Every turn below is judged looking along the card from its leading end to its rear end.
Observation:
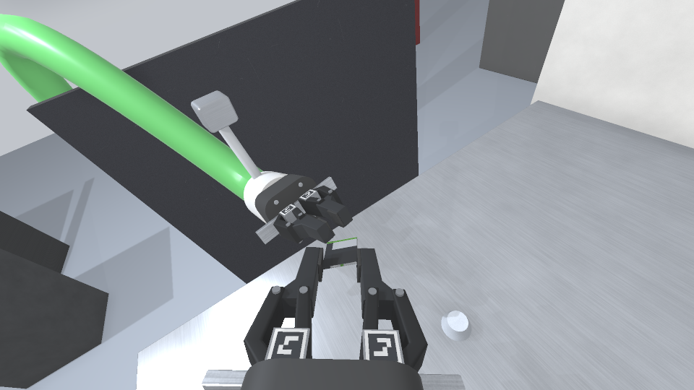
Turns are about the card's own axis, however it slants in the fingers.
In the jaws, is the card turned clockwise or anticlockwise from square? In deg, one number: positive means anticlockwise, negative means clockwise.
-14
